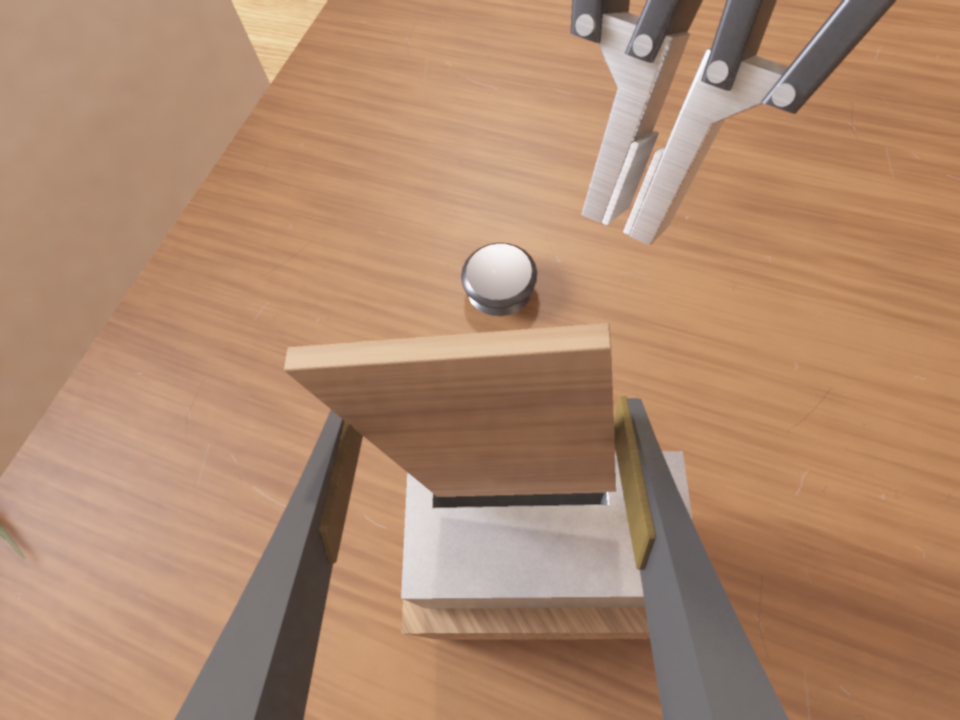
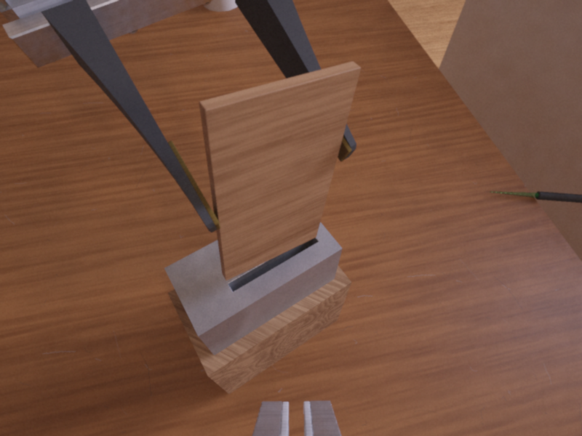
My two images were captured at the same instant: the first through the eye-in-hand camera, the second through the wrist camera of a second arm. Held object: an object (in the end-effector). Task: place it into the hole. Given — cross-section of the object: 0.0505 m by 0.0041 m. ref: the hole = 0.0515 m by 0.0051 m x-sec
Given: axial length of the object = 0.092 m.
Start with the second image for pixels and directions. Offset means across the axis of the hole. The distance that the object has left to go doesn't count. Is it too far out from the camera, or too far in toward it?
Too far in toward the camera, 1.2 mm.
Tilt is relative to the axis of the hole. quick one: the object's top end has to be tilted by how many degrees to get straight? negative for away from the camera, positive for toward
+4°
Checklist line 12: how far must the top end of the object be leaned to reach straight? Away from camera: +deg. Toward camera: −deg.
-4°
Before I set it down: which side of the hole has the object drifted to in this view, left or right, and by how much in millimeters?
Left, 1.3 millimeters
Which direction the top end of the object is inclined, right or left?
It is inclined to the right.
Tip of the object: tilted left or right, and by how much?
Left by 6°
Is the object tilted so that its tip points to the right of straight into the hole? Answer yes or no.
no
